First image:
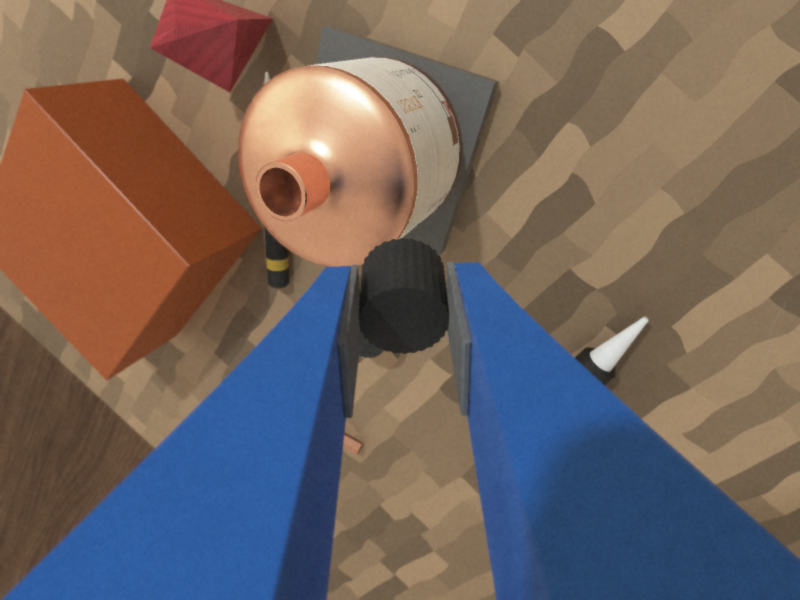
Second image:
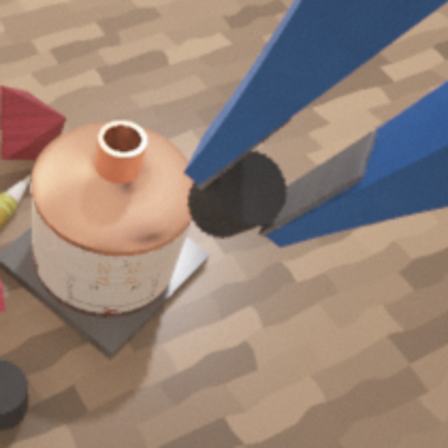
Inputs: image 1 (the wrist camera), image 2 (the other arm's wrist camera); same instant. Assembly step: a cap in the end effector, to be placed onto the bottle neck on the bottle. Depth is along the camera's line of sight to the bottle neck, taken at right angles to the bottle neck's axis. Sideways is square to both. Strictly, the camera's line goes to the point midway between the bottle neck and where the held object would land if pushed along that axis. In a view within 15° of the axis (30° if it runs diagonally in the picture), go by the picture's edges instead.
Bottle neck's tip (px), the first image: (280, 192)
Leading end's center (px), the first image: (402, 271)
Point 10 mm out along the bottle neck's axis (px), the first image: (259, 201)
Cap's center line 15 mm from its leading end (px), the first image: (403, 309)
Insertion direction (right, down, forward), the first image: [0.40, -0.41, 0.82]
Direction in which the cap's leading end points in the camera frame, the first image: [-0.01, -0.65, 0.76]
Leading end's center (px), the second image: (218, 204)
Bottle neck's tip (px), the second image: (122, 138)
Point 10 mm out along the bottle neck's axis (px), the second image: (126, 116)
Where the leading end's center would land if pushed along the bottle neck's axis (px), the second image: (214, 214)
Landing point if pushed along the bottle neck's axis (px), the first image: (410, 264)
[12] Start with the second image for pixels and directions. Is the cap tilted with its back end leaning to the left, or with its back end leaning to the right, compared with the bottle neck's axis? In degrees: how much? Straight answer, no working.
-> Right, 19 degrees
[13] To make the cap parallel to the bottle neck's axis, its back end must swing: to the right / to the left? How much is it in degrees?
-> Left, 19 degrees
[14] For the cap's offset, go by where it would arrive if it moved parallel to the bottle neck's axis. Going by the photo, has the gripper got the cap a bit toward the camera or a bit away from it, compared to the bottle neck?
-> A bit toward the camera, 23.9 mm.
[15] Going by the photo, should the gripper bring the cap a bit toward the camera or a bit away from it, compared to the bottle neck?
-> A bit away from the camera, 23.9 mm.
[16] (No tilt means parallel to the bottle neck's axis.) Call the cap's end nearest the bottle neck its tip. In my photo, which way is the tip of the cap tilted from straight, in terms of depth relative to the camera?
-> Away from the camera
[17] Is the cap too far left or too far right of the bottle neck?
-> right
